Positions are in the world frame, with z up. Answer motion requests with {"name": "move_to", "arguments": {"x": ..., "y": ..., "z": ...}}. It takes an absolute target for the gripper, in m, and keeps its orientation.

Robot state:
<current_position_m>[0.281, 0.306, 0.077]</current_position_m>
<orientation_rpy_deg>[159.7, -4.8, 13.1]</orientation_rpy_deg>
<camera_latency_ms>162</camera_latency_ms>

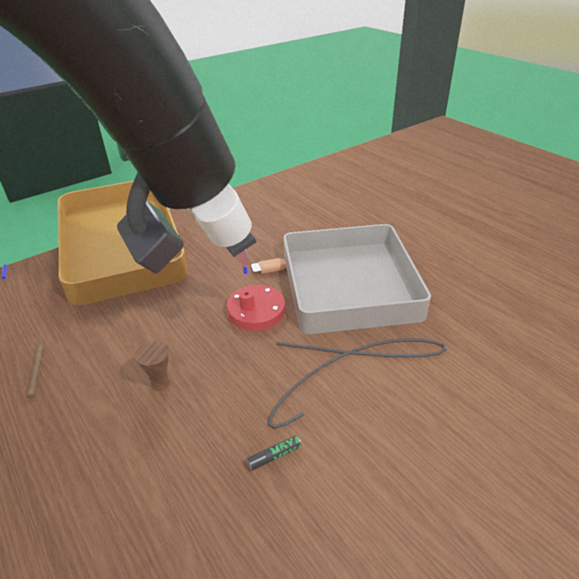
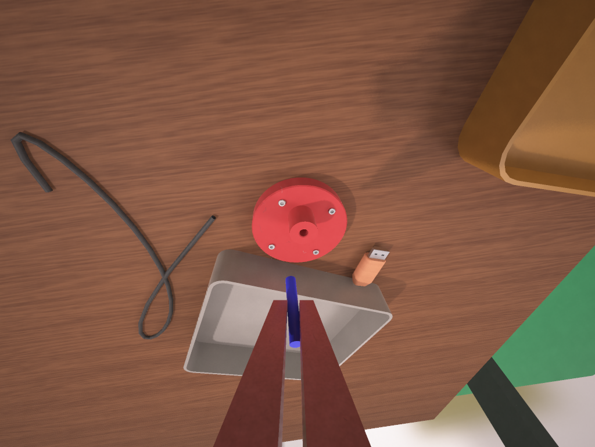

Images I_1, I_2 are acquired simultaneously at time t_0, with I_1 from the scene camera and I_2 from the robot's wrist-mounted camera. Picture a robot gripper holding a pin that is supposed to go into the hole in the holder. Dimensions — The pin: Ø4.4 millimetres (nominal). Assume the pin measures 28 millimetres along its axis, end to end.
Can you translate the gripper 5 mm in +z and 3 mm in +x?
{"name": "move_to", "arguments": {"x": 0.284, "y": 0.306, "z": 0.082}}
